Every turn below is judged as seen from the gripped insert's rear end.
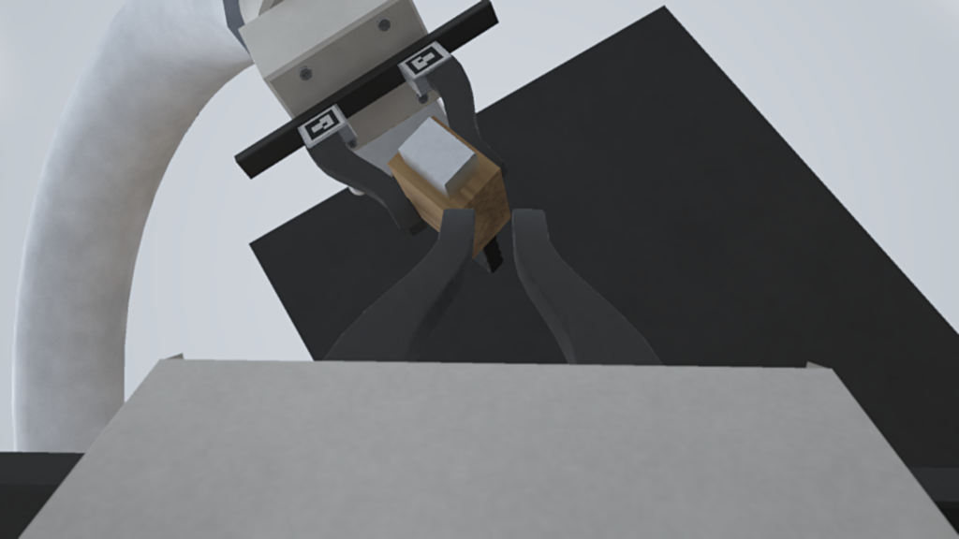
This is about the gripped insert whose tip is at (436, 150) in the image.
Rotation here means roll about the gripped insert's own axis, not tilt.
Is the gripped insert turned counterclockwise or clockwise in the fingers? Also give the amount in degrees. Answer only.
Clockwise, 15°
